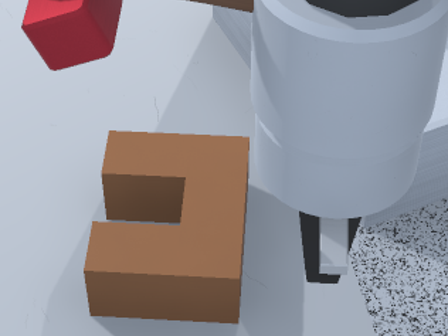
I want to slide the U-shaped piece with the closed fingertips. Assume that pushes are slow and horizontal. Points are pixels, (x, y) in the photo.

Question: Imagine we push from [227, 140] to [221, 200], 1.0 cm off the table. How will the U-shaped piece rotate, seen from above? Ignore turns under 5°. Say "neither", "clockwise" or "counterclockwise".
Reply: clockwise
